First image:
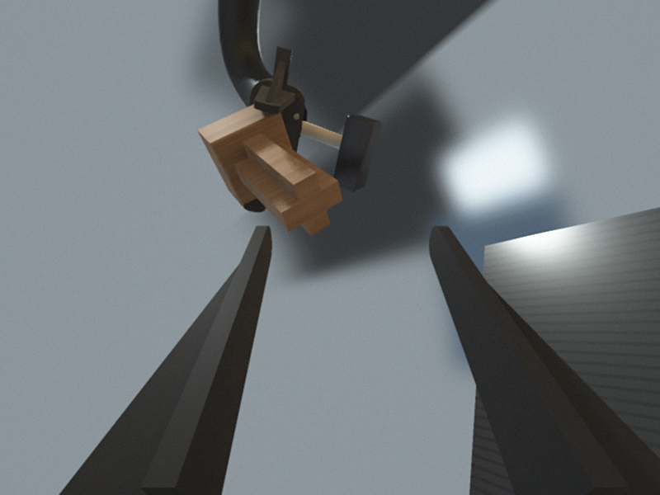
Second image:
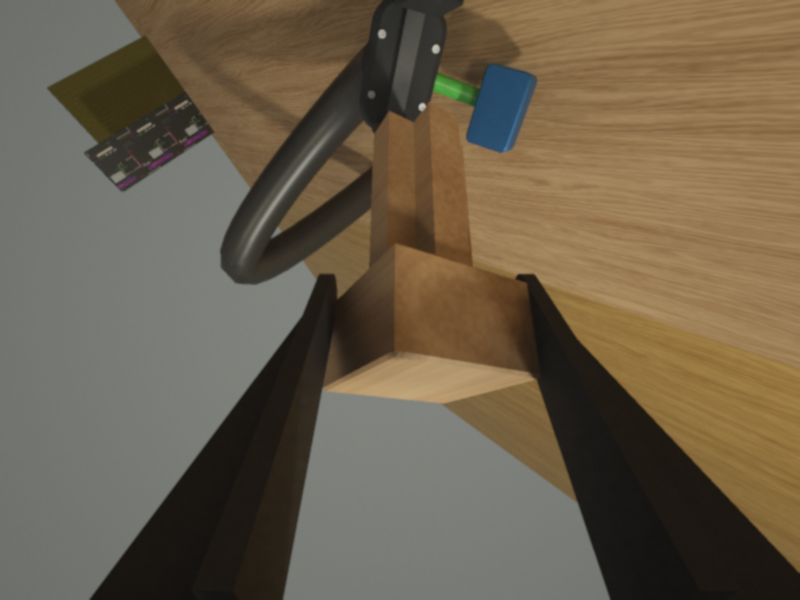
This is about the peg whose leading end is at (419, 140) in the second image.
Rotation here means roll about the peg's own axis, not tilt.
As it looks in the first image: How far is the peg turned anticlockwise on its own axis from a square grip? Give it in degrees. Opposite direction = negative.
30

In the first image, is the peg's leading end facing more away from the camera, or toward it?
Toward
